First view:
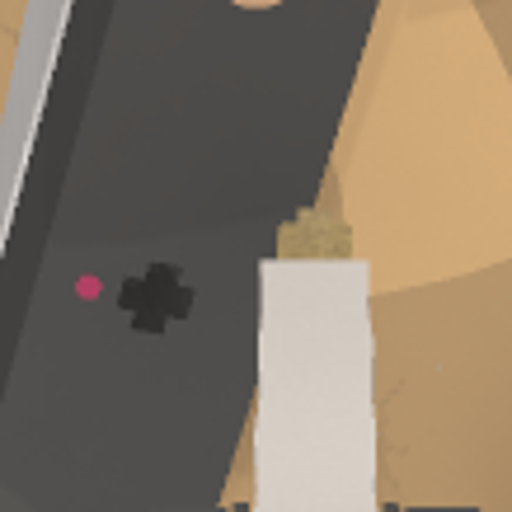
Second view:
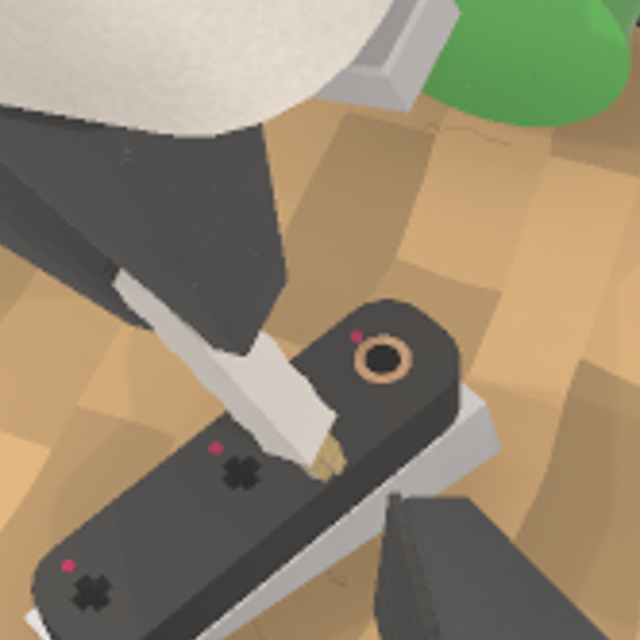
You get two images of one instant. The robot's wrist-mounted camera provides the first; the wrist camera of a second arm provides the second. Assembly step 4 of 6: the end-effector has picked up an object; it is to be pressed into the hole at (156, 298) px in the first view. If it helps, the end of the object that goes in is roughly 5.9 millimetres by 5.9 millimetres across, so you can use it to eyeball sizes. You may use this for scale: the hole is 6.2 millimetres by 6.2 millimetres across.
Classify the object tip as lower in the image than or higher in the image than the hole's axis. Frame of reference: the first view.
Higher

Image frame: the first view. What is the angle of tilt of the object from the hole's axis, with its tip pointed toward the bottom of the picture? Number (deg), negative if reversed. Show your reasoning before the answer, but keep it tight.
Tip at (315,234)
30 mm back along its center line: (315,466)
If it were straight, that would be at (436,393)
The difference has a component of 67.4 px toward the bottom of the picture
At about 12.9 px/mm, that's 67.4 / 12.9 = 5.2 mm
Its tail end leans asin(5.2 / 30) = 10° that way, so its tip points toward the top of the picture
Answer: -10

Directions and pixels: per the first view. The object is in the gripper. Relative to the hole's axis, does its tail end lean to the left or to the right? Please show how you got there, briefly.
Tip at (315,234)
30 mm back along its center line: (315,466)
If it were straight, that would be at (436,393)
The difference has a component of 114.7 px to the left
At about 13.92 px/mm, that's 114.7 / 13.92 = 8.2 mm
Its tail end leans asin(8.2 / 30) = 16° that way, so its tip points to the right
Answer: Left

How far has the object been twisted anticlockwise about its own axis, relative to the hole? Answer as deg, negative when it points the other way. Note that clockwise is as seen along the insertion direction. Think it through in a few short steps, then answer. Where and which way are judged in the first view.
Across its tip, its midline runs from (284,234) to (346,234)
Matched to the hole, that would run from (286,226) to (344,243)
So it's rolled about 19° anticlockwise
Answer: 19
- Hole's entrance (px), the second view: (241,473)
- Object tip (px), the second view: (328,464)
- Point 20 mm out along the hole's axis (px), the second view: (227,407)
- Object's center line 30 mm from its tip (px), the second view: (245,371)
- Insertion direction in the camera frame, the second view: [0.19, 0.58, 0.80]
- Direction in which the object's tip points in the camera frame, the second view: [0.50, 0.52, 0.70]
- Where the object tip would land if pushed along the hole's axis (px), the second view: (330,477)
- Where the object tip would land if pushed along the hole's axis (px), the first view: (301,216)
